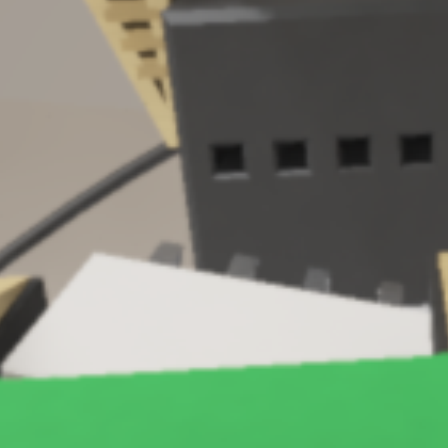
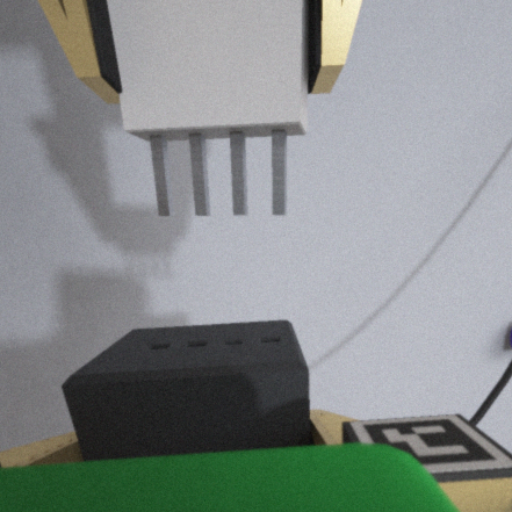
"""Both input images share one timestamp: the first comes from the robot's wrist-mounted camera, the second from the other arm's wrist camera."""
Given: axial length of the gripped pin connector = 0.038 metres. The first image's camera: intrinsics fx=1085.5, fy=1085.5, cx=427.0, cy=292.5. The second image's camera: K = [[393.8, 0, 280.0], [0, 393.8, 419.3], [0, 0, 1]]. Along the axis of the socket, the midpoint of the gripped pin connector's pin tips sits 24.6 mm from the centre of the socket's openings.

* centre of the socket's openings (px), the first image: [323, 155]
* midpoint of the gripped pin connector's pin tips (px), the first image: [281, 272]
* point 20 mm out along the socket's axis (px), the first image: [315, 204]
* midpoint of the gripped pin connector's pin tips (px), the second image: [221, 215]
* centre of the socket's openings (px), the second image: [214, 342]
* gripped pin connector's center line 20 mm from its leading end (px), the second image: [214, 92]
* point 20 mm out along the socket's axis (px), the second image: [201, 241]
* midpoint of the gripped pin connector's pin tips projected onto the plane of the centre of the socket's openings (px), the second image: [233, 335]
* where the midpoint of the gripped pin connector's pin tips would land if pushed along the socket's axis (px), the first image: [297, 202]
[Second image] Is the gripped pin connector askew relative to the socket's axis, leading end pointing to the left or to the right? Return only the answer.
left
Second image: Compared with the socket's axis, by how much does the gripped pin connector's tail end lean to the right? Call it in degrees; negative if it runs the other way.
3
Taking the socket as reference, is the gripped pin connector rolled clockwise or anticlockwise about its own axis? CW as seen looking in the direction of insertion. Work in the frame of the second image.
clockwise
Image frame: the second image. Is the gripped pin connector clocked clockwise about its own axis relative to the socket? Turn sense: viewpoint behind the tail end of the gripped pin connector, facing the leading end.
yes
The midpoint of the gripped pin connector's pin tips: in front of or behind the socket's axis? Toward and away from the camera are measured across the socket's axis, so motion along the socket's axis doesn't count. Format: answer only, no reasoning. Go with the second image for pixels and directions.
behind
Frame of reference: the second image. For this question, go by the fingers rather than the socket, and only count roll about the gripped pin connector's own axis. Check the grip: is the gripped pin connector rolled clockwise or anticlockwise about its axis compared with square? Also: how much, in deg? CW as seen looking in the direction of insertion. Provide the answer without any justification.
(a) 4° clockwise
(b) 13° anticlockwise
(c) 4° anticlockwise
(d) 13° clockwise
d
